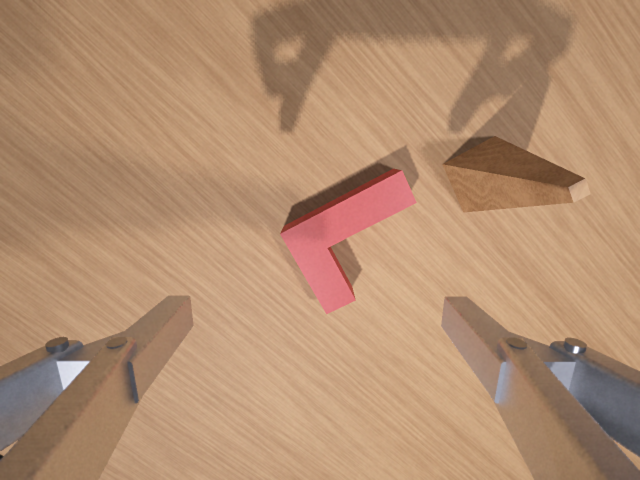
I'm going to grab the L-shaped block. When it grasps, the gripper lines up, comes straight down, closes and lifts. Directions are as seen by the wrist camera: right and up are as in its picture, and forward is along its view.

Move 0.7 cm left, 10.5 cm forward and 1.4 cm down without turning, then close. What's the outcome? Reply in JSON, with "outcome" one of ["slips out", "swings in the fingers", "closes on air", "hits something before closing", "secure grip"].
{"outcome": "secure grip"}
